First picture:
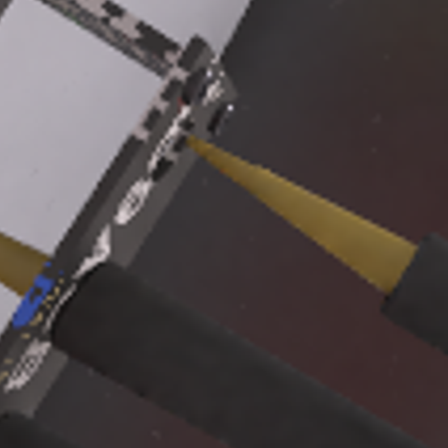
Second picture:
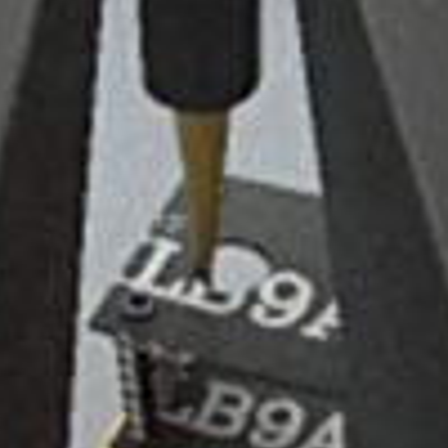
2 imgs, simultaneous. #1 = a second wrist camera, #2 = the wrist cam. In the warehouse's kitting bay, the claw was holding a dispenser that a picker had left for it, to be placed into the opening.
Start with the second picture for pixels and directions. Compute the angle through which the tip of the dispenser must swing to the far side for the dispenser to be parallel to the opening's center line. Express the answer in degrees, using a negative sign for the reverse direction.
+0.9
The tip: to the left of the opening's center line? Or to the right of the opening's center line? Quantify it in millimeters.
3.5 mm left
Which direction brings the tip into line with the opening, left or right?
Right
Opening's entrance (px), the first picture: (172, 150)
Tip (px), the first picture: (189, 139)
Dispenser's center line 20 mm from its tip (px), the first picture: (306, 211)
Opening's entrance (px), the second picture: (230, 265)
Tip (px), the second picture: (207, 265)
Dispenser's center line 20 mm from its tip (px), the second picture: (204, 175)
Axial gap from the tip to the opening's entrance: 1.6 mm
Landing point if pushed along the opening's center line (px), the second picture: (207, 272)
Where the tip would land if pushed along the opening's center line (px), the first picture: (179, 133)
